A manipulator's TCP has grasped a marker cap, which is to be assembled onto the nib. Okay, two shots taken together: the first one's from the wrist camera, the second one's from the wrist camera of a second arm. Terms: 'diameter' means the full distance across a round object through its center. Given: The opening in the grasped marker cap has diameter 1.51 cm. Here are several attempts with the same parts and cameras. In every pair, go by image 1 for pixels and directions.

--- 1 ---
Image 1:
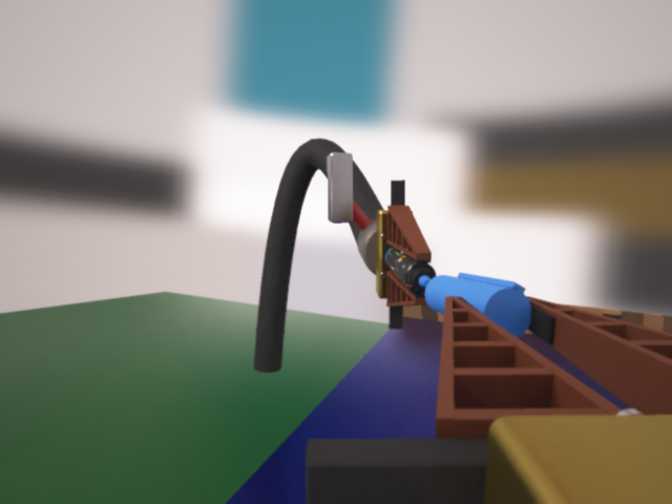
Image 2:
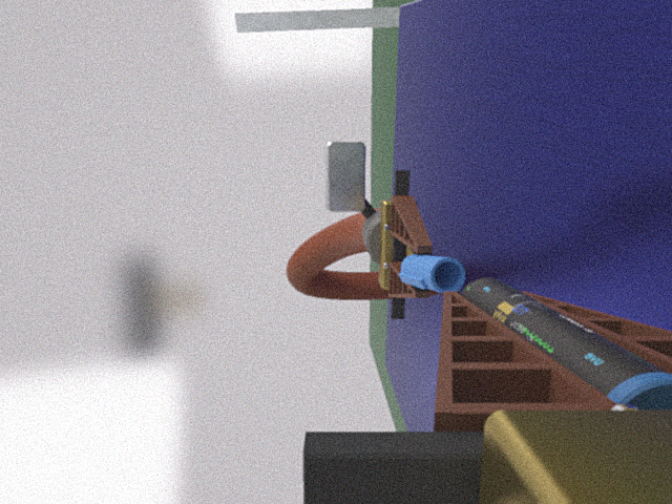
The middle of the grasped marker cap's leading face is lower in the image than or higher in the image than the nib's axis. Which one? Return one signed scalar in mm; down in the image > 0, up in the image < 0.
-1.7
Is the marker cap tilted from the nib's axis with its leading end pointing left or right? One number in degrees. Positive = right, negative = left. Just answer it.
-8
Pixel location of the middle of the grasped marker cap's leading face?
(442, 293)
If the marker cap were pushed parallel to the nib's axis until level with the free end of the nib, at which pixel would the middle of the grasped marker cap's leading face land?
(427, 280)
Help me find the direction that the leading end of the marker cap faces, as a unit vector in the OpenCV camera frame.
[-0.16, -0.03, 0.99]

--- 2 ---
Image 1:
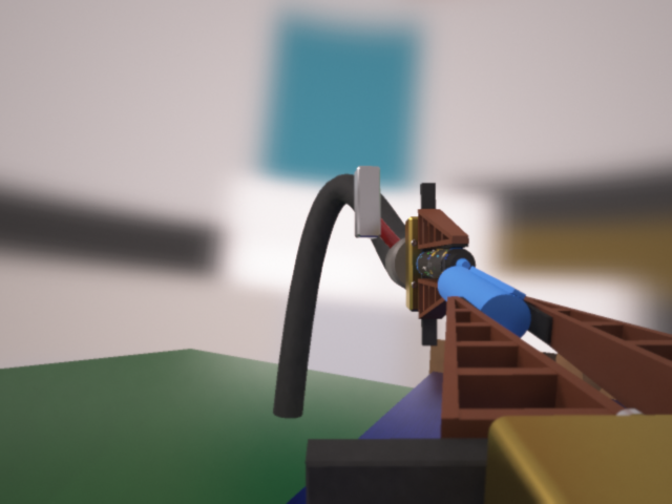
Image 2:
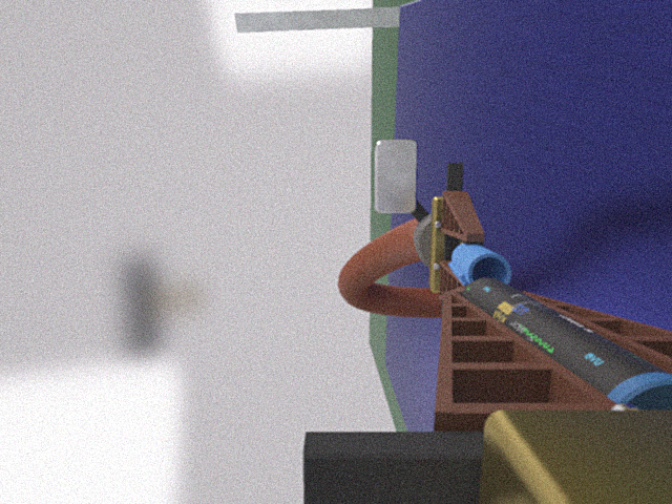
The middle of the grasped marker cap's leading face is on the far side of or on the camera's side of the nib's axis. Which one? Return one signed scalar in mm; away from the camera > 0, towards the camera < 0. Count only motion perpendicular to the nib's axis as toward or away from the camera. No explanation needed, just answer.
-5.3
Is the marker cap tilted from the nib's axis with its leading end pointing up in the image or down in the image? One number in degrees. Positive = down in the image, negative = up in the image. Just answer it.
-10
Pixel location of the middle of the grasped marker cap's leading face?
(456, 284)
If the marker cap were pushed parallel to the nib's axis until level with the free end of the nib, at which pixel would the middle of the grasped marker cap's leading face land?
(453, 283)
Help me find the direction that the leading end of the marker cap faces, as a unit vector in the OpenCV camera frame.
[0.00, -0.15, 0.99]

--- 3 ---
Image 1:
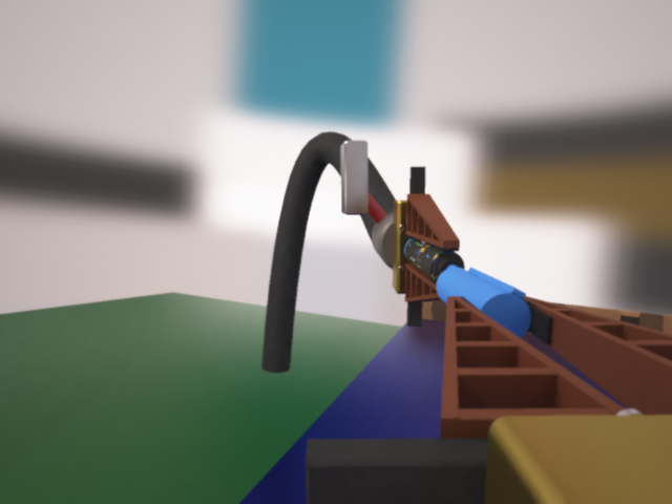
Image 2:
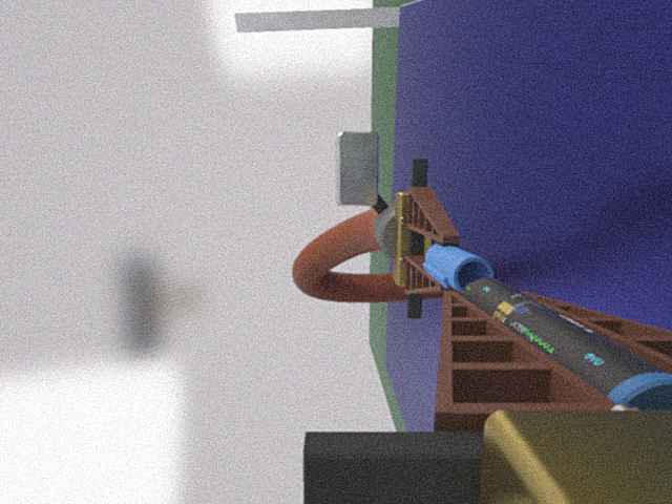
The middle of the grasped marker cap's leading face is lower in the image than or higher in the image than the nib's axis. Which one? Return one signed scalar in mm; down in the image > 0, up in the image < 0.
+4.2
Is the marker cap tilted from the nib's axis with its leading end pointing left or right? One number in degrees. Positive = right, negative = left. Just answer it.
-1
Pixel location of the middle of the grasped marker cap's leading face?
(454, 285)
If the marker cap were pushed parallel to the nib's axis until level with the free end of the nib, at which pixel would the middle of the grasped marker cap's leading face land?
(448, 281)
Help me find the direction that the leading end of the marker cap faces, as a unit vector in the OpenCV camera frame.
[-0.02, -0.14, 0.99]
